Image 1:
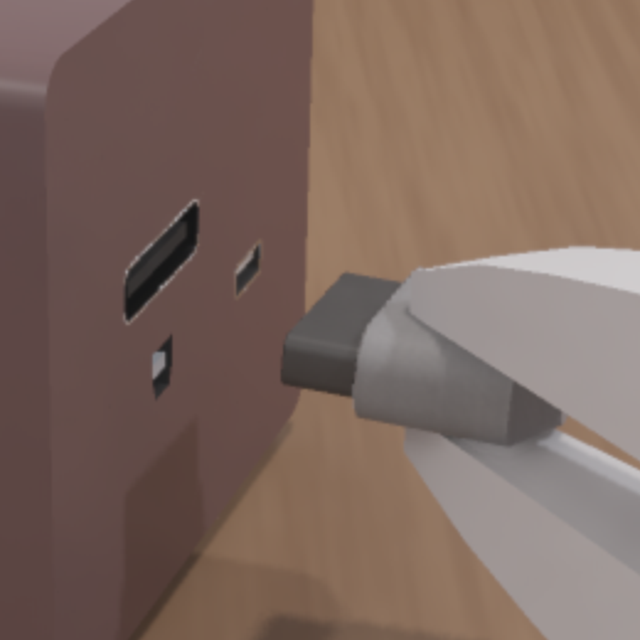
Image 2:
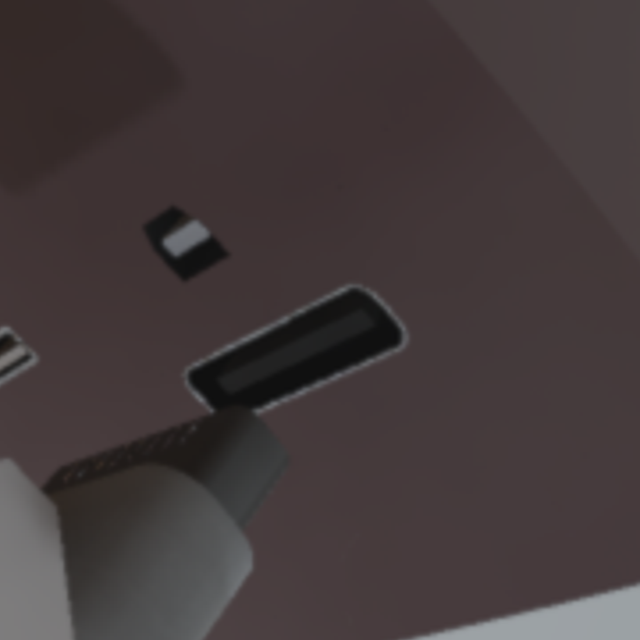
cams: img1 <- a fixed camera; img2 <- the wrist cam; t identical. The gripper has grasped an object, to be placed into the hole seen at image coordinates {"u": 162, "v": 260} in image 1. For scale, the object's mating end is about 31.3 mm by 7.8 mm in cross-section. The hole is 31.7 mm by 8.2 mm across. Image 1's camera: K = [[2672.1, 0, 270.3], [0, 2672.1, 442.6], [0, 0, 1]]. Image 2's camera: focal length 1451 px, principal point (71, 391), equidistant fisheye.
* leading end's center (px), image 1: (313, 326)
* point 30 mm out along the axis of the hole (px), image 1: (362, 288)
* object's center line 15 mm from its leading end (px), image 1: (415, 345)
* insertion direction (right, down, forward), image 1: [-0.95, -0.15, 0.26]
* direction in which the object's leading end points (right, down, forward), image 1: [-0.95, -0.19, 0.25]
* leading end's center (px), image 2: (165, 466)
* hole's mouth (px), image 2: (288, 358)
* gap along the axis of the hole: 24 mm
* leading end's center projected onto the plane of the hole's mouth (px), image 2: (273, 312)
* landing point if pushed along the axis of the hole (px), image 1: (155, 303)

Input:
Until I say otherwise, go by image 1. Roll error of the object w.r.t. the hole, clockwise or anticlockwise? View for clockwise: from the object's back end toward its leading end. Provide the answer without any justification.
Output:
clockwise

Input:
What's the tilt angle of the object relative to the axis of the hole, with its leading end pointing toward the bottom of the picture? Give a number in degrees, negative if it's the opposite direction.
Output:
-2

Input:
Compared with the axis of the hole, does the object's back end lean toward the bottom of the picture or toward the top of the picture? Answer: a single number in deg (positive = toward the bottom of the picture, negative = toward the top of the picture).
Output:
2

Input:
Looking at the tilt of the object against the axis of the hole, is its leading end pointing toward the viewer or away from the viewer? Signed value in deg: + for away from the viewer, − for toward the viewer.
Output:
-1

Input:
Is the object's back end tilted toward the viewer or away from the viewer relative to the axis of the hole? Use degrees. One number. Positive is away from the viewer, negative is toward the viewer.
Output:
1

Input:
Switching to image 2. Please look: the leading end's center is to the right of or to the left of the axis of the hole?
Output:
left

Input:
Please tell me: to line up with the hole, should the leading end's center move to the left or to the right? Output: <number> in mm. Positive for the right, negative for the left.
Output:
4
